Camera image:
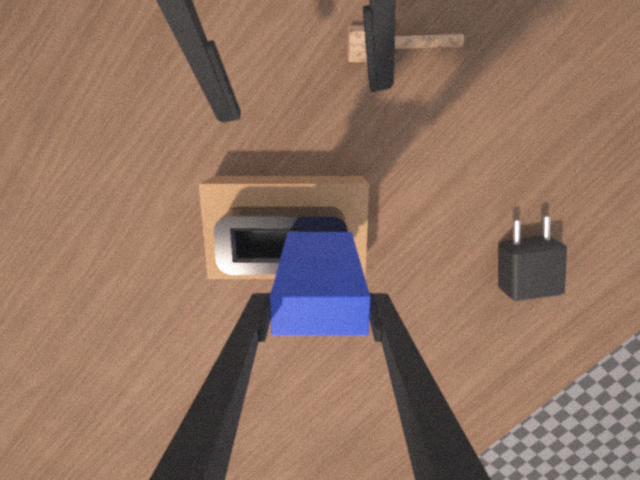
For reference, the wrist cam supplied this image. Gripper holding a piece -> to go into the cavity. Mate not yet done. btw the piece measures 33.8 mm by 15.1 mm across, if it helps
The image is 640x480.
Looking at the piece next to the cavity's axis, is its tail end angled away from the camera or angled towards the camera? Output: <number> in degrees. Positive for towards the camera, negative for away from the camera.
0
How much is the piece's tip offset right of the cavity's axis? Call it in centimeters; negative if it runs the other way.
2.8
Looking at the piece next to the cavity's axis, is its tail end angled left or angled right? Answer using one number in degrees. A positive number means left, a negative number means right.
0
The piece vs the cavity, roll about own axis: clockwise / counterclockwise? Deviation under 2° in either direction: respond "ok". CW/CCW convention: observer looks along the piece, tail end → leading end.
ok
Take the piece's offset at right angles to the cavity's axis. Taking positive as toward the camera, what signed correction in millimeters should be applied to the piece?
-7 mm
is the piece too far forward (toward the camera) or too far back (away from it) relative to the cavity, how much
too far forward, 7 mm
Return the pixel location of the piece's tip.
(319, 245)
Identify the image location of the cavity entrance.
(266, 245)
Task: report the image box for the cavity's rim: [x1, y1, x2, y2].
[233, 231, 299, 259]
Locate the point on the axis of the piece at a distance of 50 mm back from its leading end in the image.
(319, 283)
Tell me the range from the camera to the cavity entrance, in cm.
20.7 cm
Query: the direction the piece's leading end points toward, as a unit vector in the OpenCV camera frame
[0.00, -0.30, 0.95]
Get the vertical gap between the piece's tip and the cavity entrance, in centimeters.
0.0 cm
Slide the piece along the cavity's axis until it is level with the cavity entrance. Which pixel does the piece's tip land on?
(320, 245)
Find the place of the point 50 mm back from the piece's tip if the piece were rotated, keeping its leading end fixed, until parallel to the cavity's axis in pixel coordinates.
(319, 283)
